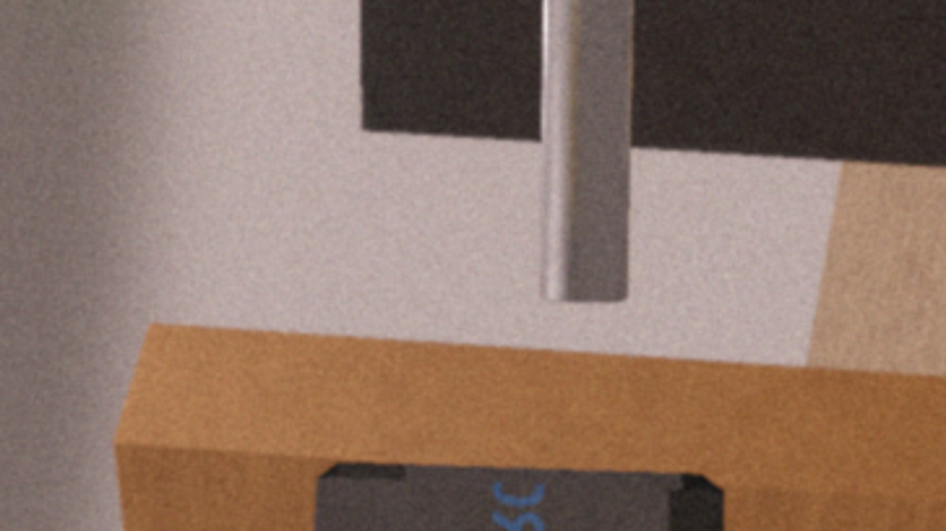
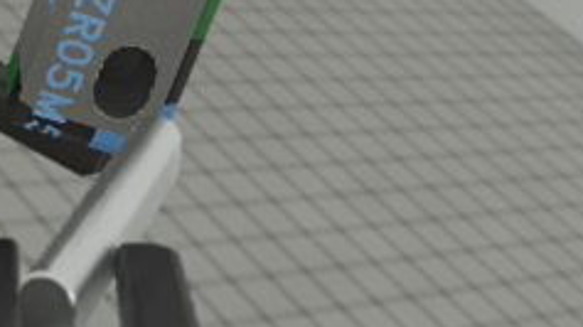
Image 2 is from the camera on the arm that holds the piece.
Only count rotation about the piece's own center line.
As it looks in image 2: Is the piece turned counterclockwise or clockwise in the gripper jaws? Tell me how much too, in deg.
clockwise, 1 deg
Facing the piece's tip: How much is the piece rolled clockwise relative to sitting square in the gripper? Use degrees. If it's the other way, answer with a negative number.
-1
